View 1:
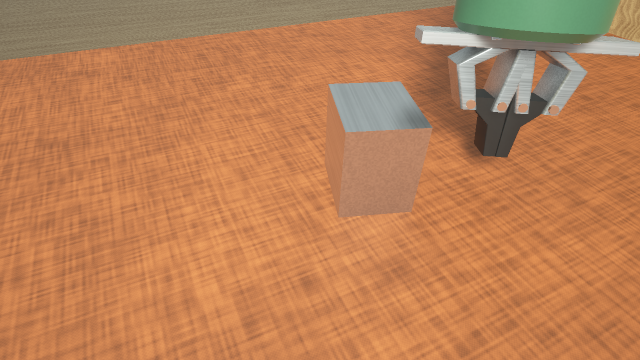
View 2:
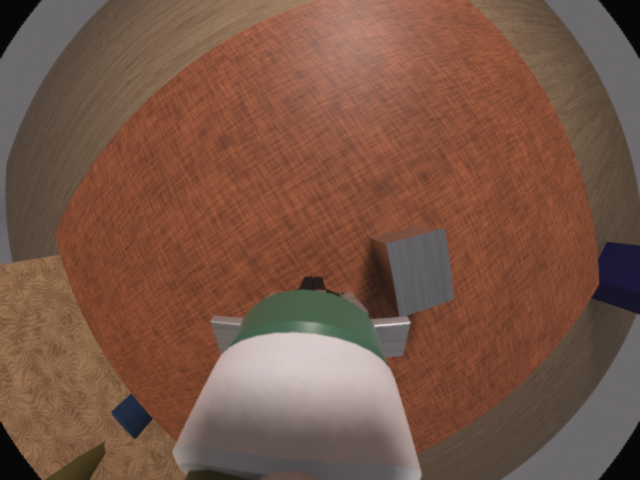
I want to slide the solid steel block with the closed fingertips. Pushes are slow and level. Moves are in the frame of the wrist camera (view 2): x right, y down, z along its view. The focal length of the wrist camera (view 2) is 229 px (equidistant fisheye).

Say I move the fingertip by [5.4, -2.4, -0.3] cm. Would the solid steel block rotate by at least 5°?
Yes

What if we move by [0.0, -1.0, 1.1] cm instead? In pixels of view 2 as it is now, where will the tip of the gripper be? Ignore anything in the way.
[314, 272]
